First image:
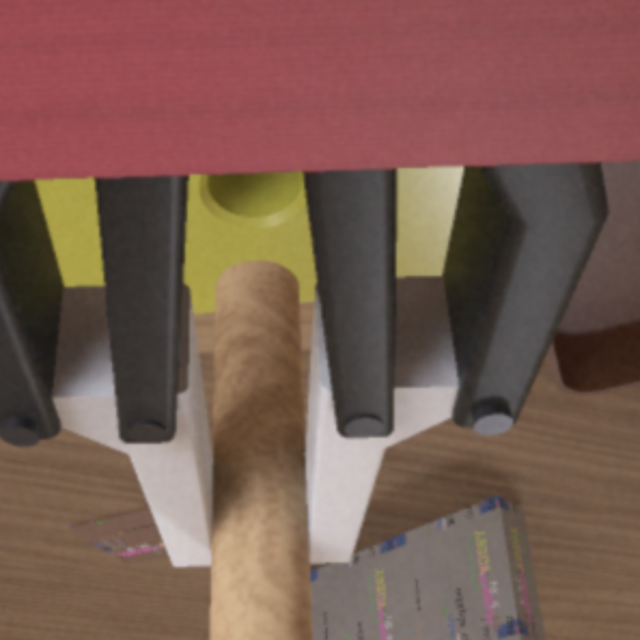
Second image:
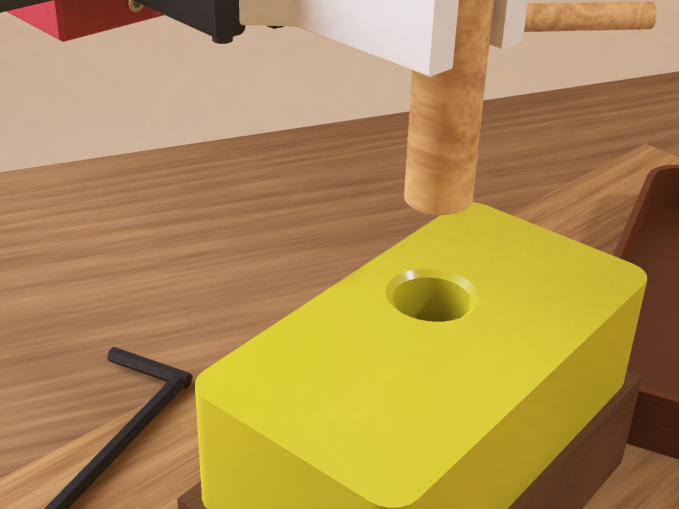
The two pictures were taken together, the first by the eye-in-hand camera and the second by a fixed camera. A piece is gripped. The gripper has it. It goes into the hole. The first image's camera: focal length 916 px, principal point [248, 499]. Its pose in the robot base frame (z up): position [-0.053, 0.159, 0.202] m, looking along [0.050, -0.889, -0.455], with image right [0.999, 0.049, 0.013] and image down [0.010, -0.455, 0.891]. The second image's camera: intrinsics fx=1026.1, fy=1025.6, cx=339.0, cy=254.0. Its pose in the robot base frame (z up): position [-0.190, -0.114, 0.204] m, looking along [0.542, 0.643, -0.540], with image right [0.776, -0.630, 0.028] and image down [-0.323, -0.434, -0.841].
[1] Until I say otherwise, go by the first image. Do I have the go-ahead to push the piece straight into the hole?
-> Yes. It's lined up and straight, so slide it straight in.
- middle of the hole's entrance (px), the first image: [254, 188]
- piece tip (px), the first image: [257, 289]
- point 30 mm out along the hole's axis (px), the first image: [257, 309]
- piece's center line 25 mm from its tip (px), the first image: [258, 403]
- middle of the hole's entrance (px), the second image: [432, 294]
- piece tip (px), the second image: [438, 197]
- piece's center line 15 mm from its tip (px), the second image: [443, 137]
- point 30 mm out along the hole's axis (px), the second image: [442, 183]
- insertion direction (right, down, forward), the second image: [-0.03, 0.84, 0.54]
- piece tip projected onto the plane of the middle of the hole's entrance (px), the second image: [429, 292]
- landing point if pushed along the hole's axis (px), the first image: [255, 185]
